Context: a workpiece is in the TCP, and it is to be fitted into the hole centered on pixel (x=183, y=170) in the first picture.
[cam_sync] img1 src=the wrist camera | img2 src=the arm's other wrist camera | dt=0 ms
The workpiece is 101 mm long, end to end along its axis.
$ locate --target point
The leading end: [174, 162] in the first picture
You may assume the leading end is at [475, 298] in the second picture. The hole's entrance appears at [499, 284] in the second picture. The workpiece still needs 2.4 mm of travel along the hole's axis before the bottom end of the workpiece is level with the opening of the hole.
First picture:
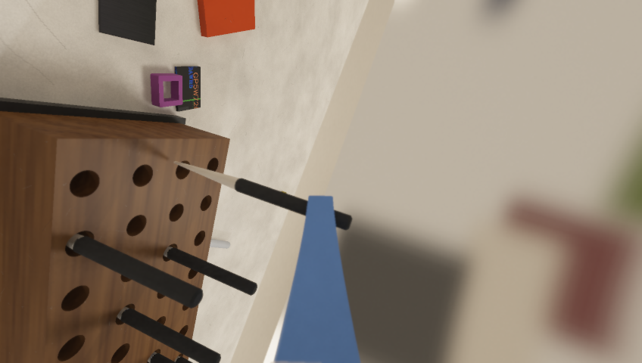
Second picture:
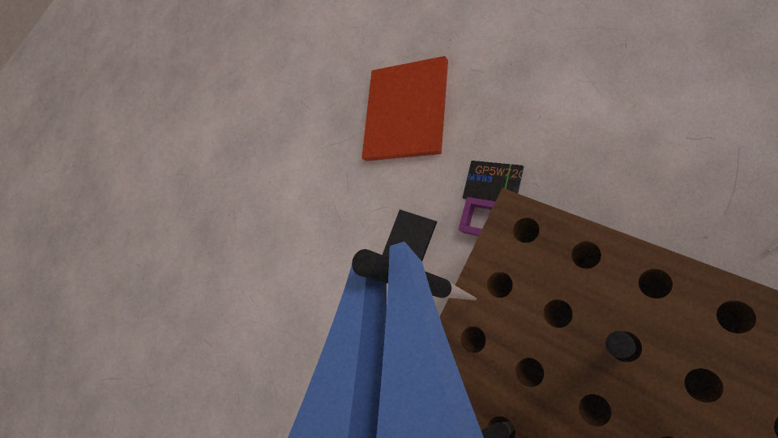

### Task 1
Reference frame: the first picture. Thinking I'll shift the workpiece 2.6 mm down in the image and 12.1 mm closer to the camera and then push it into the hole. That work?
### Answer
No. That move goes the wrong way. Move the workpiece 2.6 mm down in the image and 12.1 mm farther from the camera. Then slide it straight in.
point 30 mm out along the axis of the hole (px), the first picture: [226, 185]
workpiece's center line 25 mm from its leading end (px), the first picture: [213, 175]
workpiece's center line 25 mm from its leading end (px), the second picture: [456, 292]
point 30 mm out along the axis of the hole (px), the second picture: [480, 275]
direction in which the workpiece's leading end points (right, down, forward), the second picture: [0.46, 0.24, 0.86]
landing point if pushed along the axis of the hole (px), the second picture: [476, 299]
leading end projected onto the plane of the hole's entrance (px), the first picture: [170, 160]
